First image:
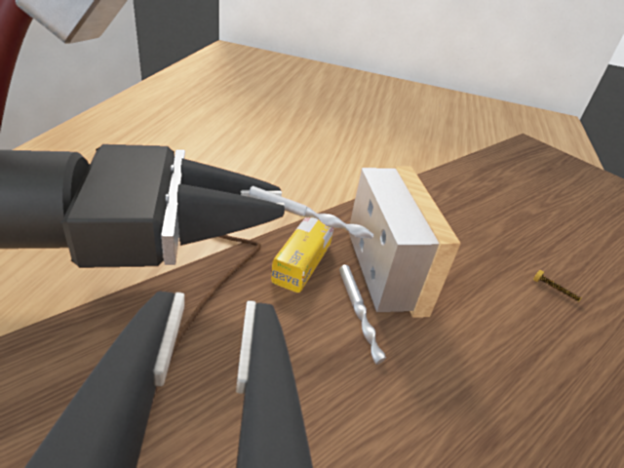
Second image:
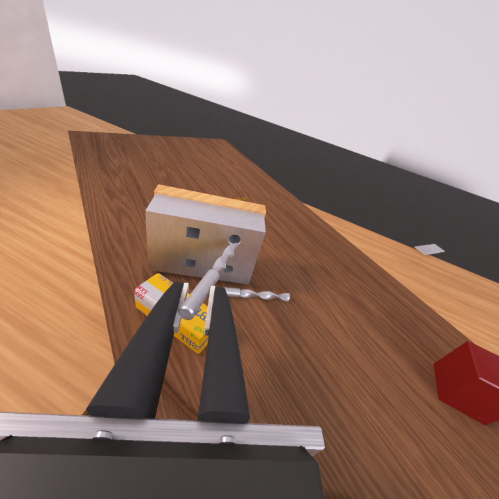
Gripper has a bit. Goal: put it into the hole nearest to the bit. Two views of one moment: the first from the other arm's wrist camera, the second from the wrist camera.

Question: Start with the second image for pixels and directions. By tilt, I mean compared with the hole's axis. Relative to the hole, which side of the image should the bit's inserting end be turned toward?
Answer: Left

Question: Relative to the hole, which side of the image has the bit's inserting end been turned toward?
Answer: Right

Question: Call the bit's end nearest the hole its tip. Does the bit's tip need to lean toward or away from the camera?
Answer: It needs to lean toward the camera.

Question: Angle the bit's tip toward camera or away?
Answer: toward
